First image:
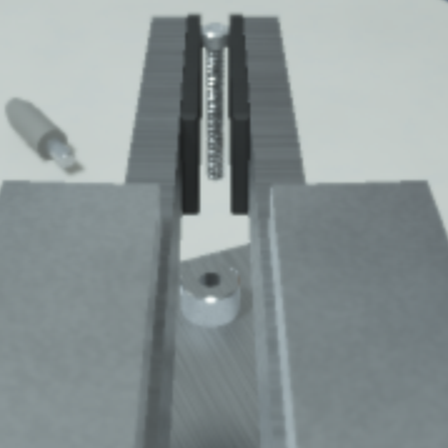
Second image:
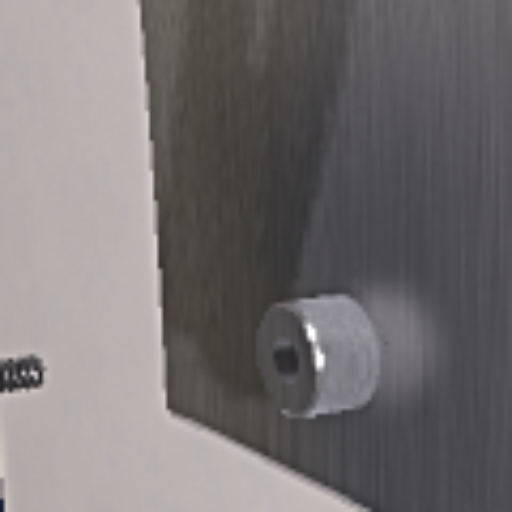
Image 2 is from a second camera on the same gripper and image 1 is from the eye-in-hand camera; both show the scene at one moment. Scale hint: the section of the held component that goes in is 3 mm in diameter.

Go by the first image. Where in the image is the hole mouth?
[210, 279]

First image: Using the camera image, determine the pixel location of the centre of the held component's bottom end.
[215, 176]

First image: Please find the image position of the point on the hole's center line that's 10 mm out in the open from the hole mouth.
[210, 238]

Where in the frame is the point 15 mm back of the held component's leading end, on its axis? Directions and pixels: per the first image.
[215, 98]

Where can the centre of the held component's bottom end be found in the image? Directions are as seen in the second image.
[38, 370]

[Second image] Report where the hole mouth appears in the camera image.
[286, 360]

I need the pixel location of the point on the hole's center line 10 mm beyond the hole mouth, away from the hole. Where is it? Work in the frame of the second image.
[195, 375]

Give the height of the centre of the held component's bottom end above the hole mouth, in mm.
25.5 mm

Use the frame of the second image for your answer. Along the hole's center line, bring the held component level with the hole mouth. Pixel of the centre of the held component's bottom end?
[286, 331]

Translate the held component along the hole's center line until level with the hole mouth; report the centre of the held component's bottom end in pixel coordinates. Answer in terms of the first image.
[215, 289]

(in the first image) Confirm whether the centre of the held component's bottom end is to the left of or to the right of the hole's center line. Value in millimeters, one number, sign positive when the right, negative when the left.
1.0

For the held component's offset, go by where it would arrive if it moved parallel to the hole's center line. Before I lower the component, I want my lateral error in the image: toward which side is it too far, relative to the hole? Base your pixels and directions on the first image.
The right.

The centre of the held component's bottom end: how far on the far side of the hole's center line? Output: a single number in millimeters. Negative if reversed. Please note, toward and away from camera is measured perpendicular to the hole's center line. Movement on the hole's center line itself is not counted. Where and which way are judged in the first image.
-2.7

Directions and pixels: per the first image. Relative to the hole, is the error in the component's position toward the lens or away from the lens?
Toward the lens
